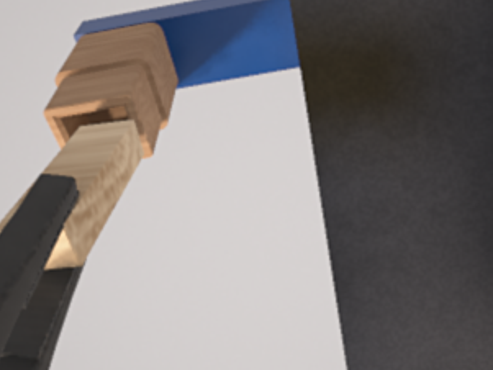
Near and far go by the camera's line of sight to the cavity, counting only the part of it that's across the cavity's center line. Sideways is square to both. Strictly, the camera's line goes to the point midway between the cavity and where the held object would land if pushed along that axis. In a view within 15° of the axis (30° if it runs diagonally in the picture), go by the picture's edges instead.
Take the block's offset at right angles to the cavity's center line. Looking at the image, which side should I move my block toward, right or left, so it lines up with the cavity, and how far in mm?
Left, 3.9 mm
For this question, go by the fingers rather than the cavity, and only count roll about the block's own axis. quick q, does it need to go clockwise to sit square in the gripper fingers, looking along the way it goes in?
yes
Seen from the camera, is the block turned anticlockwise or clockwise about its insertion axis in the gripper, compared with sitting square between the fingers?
Anticlockwise
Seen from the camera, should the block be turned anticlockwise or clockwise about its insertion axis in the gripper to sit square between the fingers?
Clockwise
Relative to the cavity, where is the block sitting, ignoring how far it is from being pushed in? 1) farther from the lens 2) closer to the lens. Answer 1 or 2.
2
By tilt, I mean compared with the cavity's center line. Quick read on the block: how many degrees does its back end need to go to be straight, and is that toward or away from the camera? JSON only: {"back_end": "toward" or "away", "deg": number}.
{"back_end": "away", "deg": 2.9}
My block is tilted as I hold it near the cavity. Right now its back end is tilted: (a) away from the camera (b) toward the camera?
b
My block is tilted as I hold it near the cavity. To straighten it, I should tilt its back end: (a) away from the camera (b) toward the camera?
a
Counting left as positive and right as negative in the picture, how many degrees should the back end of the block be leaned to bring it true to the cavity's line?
-7.1°
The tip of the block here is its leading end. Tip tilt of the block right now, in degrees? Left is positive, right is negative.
-7.1°
